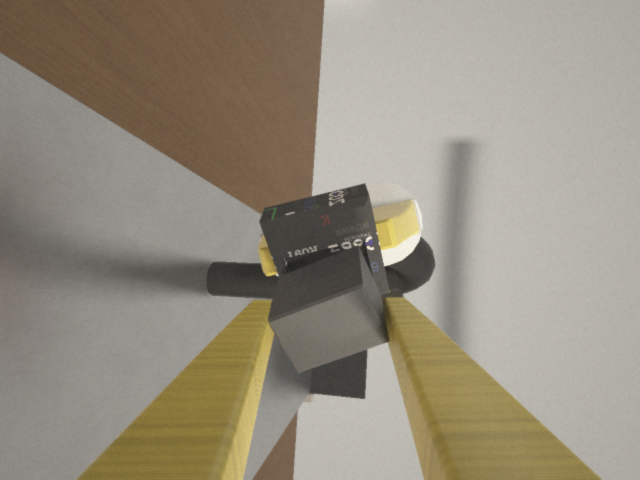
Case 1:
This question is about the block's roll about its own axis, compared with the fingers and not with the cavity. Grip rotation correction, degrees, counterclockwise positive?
-23°
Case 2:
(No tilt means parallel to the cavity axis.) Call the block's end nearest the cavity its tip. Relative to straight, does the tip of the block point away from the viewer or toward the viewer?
away
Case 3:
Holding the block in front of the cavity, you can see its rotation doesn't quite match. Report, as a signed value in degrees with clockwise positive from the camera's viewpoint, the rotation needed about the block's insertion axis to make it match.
+10 degrees
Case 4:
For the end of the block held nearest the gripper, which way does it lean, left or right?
left
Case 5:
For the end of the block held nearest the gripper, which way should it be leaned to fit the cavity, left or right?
right
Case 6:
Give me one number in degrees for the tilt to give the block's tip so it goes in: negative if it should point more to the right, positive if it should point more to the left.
+2°
